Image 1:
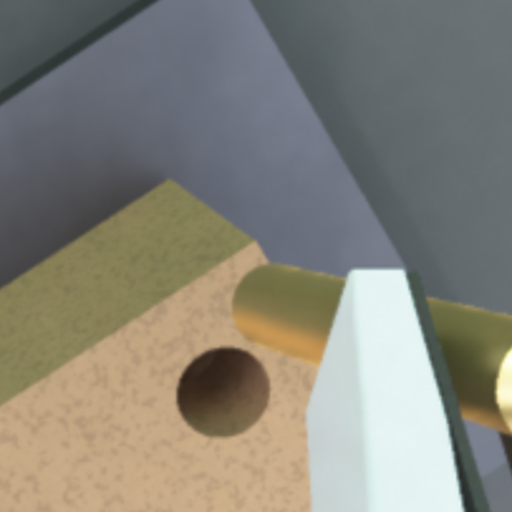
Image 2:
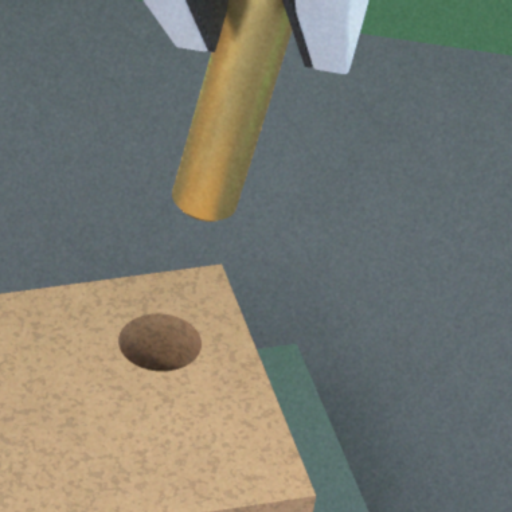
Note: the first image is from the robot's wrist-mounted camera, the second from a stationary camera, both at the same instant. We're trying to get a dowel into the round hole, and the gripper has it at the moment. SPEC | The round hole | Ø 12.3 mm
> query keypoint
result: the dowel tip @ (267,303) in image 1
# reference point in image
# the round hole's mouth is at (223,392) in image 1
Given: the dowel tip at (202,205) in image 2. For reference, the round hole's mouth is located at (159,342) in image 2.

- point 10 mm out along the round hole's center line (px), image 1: (246,418)
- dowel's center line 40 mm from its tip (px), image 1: (462,360)
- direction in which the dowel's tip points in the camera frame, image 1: [-0.22, -0.10, 0.97]
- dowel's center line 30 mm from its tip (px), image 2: (254,30)
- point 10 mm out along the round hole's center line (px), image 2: (163,292)
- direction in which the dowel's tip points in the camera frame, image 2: [-0.16, 0.73, 0.66]
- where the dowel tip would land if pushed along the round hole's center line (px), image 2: (195,277)
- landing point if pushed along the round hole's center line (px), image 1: (232,274)

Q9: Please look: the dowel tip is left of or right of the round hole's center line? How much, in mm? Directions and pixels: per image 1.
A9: right, 0.4 mm

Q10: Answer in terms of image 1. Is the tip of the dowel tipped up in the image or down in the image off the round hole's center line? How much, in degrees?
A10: down, 7 degrees

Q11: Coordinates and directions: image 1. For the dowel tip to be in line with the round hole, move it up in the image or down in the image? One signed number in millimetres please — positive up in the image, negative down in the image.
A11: -15.5
